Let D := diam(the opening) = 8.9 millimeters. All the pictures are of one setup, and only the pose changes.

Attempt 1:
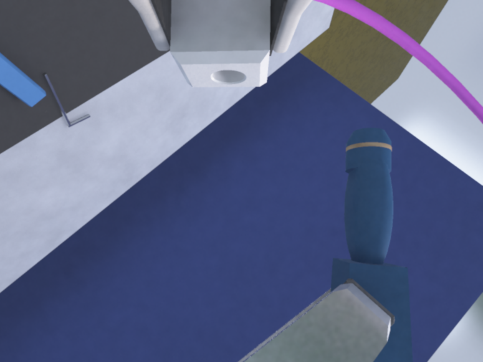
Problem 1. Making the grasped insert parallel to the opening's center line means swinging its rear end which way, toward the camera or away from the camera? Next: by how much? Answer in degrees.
Away, 5.9°
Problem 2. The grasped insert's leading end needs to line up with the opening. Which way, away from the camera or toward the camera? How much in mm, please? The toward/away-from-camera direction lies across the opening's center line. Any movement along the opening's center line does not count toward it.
Away, 13.3 mm
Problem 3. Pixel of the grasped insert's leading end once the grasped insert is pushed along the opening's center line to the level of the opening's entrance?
(368, 43)
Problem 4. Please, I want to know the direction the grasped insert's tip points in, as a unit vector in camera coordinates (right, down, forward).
[0.07, -0.99, 0.14]

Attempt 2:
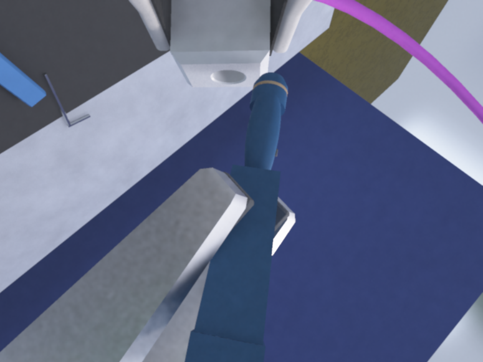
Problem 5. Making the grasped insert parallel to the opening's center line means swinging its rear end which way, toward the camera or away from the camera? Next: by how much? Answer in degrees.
Away, 16.2°
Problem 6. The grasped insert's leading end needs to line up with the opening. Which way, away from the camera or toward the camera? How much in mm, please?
Away, 5.7 mm
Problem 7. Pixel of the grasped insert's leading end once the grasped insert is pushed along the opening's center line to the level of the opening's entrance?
(271, 68)
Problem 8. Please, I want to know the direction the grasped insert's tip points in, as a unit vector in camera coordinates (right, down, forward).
[0.18, -0.93, 0.31]

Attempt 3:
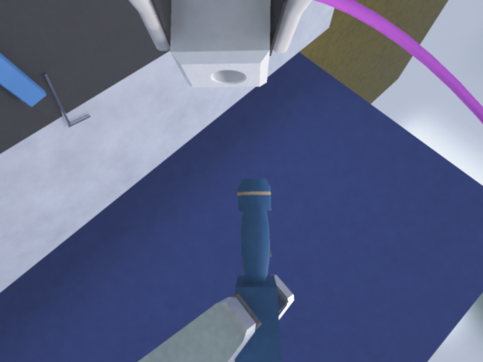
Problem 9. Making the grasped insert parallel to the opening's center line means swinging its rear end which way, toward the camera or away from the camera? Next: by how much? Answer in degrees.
Toward, 0.5°
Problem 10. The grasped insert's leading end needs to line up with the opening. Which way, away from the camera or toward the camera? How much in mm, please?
Away, 1.3 mm
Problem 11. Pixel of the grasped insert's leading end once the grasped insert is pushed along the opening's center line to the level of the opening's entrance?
(255, 75)
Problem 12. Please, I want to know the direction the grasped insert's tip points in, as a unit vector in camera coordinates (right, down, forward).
[-0.02, -1.00, 0.03]

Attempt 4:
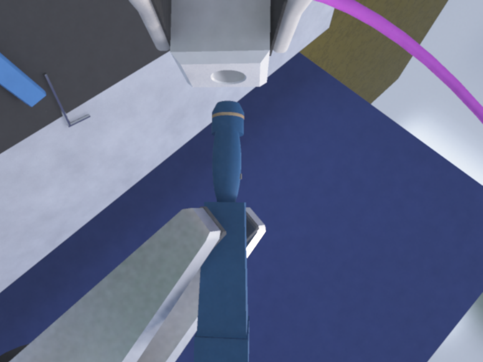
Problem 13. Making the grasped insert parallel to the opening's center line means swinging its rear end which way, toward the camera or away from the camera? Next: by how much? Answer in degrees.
0.0°
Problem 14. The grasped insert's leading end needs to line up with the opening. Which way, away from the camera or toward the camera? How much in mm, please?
0.0 mm
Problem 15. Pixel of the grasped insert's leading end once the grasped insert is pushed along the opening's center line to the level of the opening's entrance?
(228, 77)
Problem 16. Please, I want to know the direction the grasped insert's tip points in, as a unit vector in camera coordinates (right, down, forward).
[0.02, -1.00, 0.04]

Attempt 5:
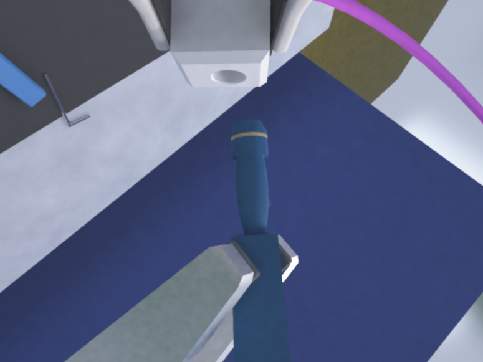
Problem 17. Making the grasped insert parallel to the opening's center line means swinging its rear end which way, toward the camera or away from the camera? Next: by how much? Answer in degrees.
Away, 2.9°
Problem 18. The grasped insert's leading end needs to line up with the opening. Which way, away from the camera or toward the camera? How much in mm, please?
Away, 8.6 mm
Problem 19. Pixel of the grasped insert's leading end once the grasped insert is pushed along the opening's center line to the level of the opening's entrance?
(249, 63)
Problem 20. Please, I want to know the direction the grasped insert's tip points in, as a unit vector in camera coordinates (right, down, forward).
[-0.06, -0.99, 0.09]
